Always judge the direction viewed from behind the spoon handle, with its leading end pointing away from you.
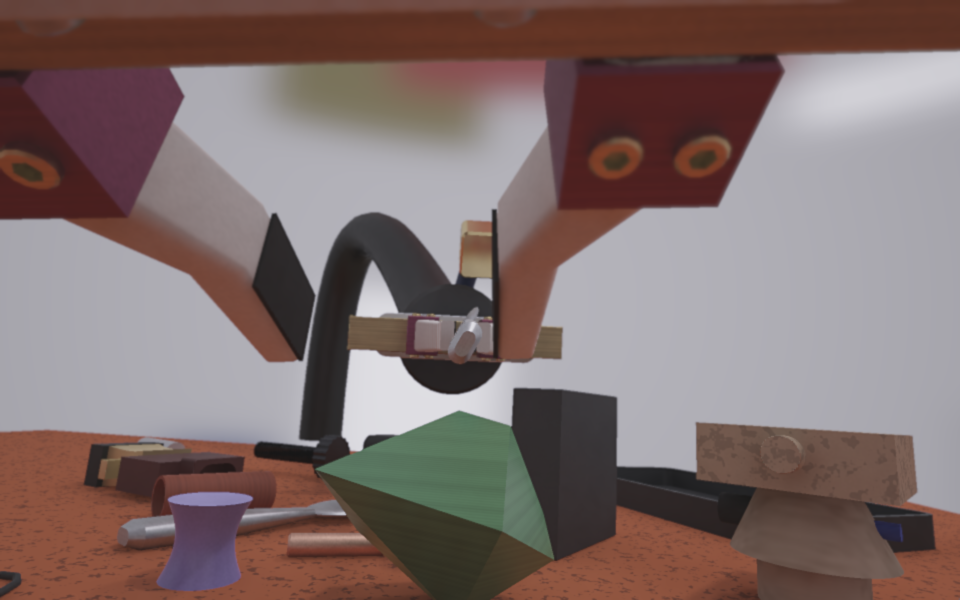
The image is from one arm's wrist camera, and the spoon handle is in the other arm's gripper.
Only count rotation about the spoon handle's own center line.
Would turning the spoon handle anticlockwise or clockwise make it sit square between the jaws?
clockwise
